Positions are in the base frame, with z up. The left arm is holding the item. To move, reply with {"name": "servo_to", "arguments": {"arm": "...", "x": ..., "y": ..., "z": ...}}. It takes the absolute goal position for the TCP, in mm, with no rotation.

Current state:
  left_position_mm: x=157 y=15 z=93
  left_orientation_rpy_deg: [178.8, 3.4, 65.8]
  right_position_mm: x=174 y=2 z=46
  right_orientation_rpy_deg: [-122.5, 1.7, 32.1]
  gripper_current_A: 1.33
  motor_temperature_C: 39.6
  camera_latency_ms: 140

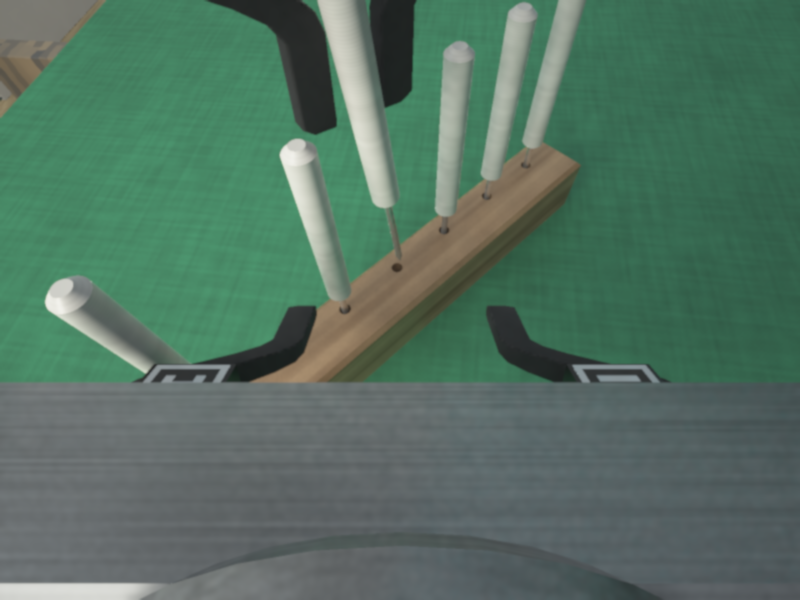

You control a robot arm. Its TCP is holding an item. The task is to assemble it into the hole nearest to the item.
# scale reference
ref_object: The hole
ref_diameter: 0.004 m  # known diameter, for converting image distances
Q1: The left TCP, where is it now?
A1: x=157 y=15 z=93
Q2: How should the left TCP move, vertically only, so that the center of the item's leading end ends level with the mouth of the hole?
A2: {"name": "servo_to", "arguments": {"arm": "left", "x": 157, "y": 15, "z": 86}}
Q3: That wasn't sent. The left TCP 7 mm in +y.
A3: {"name": "servo_to", "arguments": {"arm": "left", "x": 157, "y": 22, "z": 93}}
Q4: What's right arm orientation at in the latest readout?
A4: [-122.5, 1.7, 32.1]
